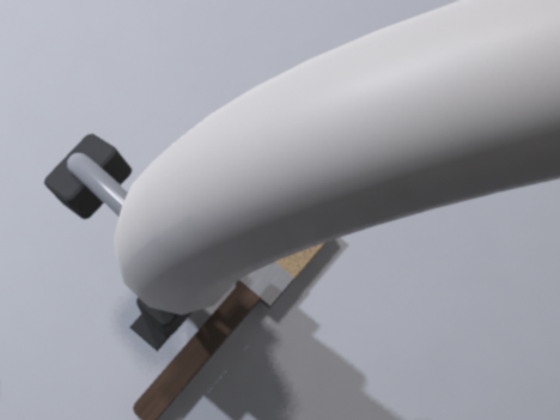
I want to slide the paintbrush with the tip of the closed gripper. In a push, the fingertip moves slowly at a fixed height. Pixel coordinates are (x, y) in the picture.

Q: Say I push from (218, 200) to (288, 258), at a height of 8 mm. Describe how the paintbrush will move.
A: It slides, and turns clockwise by about 15° (seen from above).
